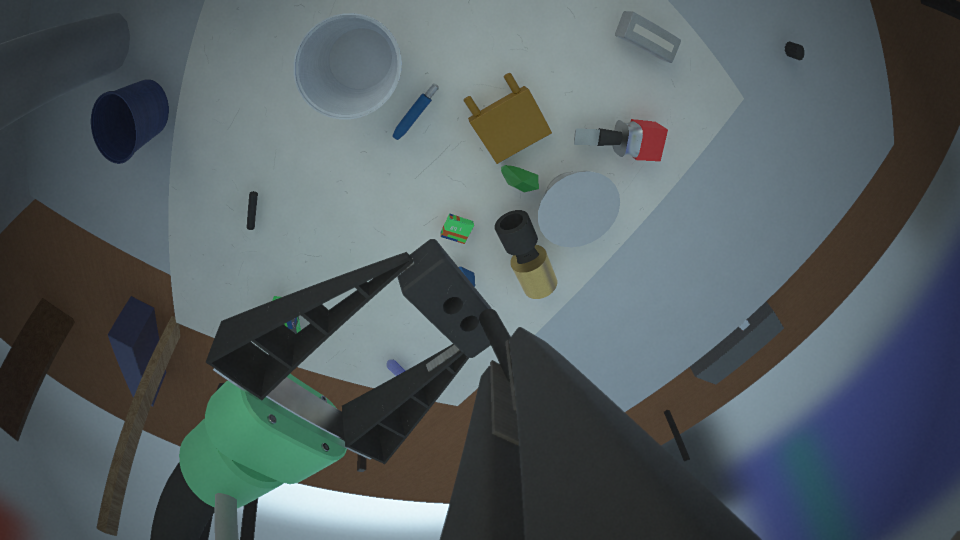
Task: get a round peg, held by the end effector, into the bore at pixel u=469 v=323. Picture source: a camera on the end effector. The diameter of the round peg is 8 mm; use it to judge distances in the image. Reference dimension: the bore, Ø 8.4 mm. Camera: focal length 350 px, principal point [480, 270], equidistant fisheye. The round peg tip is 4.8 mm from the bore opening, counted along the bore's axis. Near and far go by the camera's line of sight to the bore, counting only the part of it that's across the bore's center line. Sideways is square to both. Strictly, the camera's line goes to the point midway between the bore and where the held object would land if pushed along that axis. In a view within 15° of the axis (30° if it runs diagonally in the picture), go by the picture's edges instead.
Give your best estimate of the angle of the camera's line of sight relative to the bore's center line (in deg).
42 deg
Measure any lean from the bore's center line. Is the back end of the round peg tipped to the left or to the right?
left
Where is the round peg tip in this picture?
[488, 317]
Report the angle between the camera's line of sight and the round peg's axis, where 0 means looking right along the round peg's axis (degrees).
35 deg
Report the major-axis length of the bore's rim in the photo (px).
20 px
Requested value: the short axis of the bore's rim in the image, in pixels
15 px
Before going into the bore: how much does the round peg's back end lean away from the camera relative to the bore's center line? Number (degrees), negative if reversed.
-7
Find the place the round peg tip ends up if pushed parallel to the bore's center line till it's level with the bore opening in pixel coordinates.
[484, 310]
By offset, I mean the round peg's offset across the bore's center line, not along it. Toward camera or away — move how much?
2.3 mm away from the camera.
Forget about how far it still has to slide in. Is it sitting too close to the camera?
Yes
